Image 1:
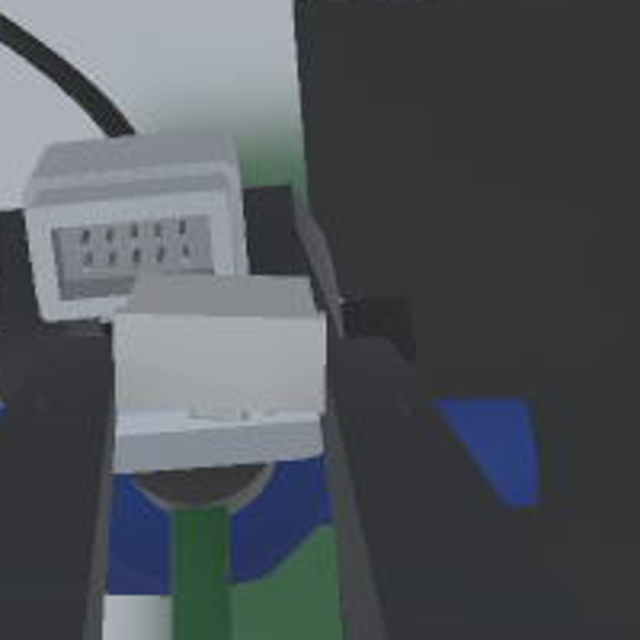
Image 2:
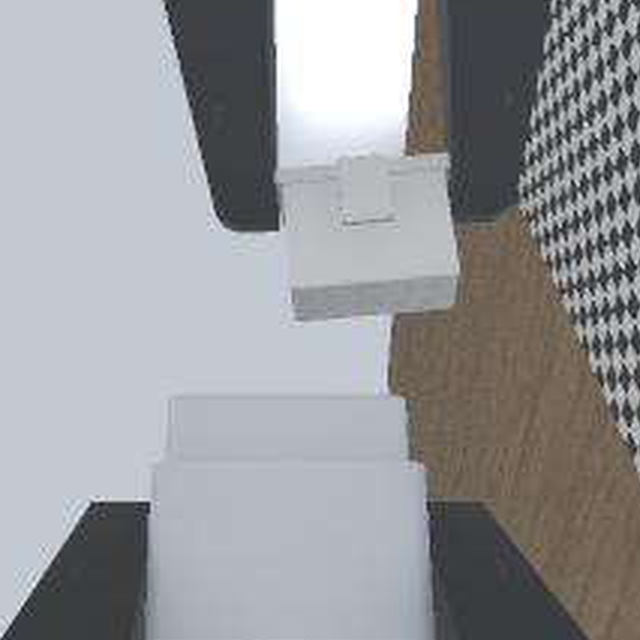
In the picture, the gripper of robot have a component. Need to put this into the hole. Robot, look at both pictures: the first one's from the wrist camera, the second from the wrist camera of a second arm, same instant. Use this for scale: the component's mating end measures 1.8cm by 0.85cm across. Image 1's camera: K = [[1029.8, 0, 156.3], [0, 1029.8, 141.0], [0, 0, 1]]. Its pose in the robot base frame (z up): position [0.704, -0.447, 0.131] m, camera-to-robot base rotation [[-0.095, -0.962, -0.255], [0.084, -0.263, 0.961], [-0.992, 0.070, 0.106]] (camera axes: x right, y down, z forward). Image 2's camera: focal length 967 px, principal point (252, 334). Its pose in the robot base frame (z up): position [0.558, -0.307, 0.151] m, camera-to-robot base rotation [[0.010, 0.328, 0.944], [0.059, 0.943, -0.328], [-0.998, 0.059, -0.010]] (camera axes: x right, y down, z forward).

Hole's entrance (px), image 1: (133, 258)
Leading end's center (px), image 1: (222, 312)
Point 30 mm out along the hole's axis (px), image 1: (118, 380)
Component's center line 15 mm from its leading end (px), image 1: (219, 362)
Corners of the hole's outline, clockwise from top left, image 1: (50, 228), (208, 214), (216, 287), (60, 301)
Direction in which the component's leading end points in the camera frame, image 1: [0.08, -0.14, 0.99]
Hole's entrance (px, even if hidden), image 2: (285, 412)
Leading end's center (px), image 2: (374, 298)
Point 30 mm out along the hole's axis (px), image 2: (282, 166)
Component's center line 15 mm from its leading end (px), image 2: (361, 185)
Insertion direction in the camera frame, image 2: [0.00, 0.94, -0.33]
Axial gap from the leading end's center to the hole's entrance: 12.2 mm
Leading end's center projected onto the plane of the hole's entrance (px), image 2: (379, 406)
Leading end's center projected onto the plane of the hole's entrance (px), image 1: (218, 269)
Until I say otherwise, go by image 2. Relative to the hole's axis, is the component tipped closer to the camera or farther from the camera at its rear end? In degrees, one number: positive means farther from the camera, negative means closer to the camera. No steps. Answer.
6.8
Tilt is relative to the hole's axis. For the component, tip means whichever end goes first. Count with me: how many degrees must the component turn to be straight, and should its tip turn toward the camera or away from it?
6.8 degrees, away from the camera.
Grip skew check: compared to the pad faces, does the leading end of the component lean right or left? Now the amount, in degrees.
Right, 3.3°
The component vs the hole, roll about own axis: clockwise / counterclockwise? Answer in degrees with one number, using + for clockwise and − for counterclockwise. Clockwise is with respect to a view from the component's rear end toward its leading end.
5.9
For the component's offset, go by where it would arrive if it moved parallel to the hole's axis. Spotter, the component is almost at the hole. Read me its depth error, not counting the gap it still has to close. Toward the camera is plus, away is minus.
+1.5 mm
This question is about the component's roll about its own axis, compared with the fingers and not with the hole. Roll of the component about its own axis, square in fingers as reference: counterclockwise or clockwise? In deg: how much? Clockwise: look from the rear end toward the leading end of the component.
Clockwise, 0.2°
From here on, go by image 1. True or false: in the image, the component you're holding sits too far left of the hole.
False
